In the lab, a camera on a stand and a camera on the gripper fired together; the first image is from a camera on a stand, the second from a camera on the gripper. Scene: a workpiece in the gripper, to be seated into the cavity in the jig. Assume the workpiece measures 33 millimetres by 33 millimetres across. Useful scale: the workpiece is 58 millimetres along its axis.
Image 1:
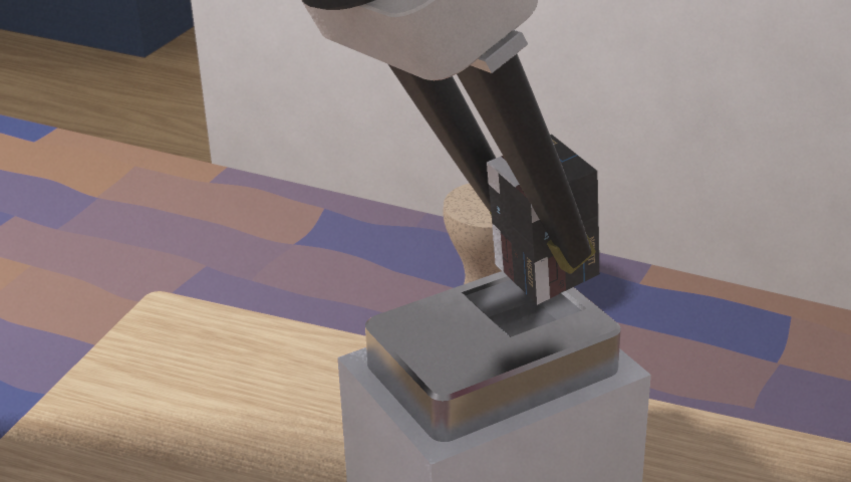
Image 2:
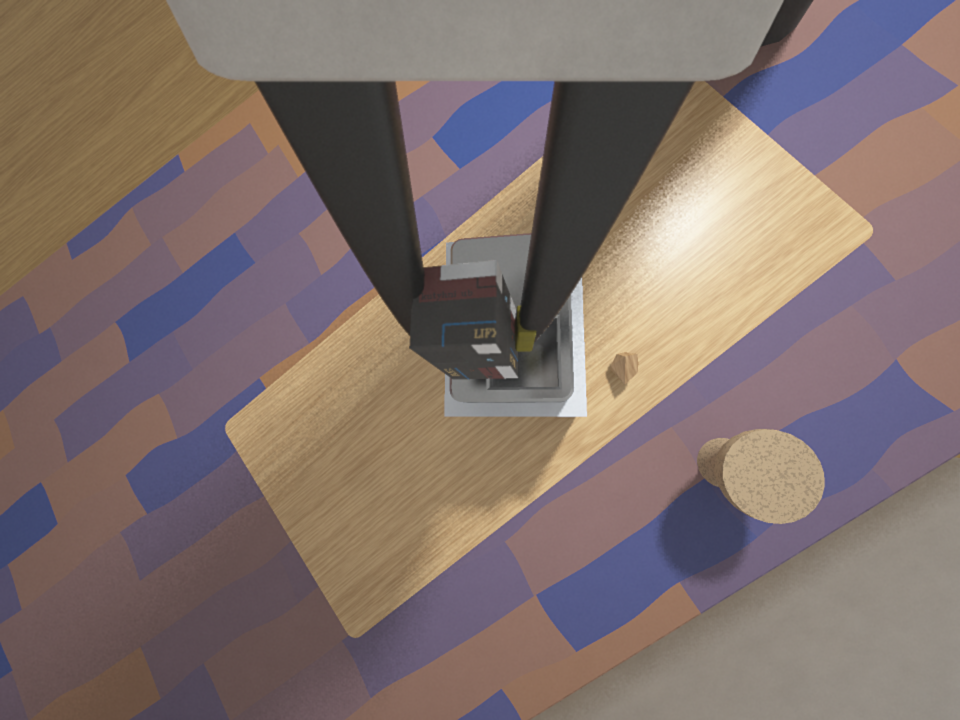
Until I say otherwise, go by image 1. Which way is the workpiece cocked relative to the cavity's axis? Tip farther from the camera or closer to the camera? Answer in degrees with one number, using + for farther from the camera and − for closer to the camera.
8

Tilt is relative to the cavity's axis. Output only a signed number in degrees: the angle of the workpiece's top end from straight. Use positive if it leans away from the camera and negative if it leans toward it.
-8

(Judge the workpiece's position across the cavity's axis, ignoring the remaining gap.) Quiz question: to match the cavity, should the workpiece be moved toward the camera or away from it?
Away from it

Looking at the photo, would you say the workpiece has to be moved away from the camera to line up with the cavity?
Yes

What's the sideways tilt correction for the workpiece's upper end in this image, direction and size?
Right, 4°
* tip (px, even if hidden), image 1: [547, 270]
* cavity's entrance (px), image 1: [523, 300]
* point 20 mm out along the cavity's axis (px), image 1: [523, 264]
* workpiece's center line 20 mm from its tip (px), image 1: [545, 235]
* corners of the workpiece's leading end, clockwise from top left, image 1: [497, 265], [556, 238], [598, 275], [537, 304]
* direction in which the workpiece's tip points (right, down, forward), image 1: [0.09, 0.77, 0.63]
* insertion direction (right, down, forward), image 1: [0.02, 0.85, 0.53]
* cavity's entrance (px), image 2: [522, 352]
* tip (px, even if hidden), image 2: [485, 347]
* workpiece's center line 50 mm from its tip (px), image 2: [458, 310]
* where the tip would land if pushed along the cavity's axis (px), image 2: [492, 354]
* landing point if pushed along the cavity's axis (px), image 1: [545, 318]
